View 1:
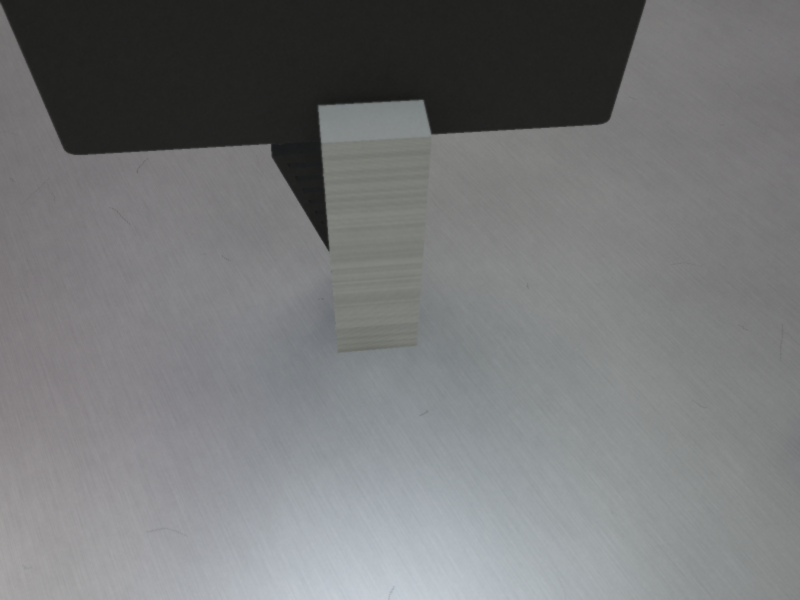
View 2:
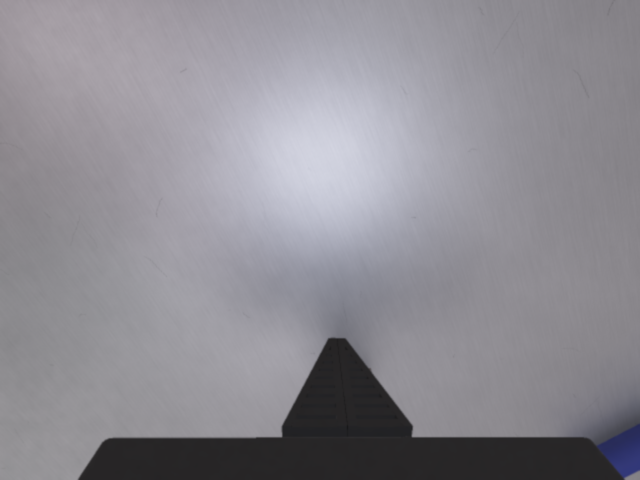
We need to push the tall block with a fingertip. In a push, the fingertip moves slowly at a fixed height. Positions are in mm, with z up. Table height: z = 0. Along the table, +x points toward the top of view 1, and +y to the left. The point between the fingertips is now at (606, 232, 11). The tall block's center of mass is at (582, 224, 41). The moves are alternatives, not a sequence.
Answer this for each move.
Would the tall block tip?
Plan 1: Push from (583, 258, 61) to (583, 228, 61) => Yes.
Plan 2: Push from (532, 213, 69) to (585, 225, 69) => Yes.
